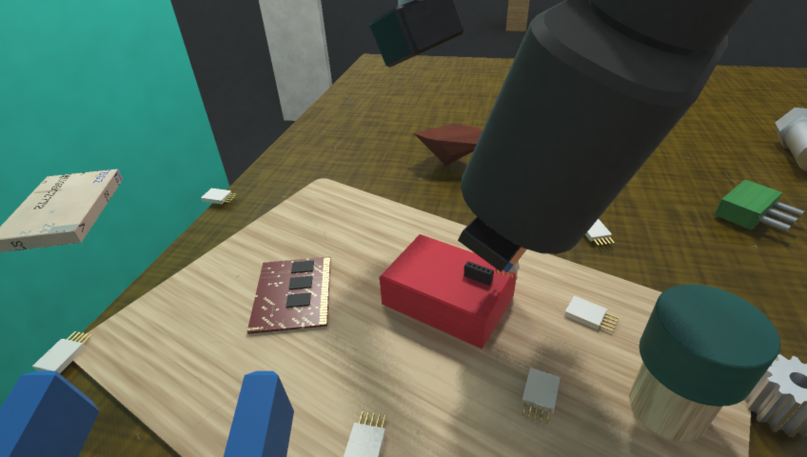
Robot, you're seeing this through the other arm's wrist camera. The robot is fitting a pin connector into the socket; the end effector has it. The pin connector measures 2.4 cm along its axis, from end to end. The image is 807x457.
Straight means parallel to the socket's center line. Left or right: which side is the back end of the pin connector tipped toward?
Left

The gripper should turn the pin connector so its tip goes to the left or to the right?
So the tip goes to the left.

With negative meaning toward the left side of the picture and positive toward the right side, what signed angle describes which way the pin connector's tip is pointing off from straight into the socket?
+13°

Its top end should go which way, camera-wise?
Away from the camera.

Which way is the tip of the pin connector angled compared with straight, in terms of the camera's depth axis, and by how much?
Away from the camera, 8°

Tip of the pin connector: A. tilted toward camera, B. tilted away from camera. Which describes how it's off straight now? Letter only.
B

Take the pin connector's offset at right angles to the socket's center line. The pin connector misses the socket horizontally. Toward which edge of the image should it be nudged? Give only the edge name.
left

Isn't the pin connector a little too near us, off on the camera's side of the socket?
Yes
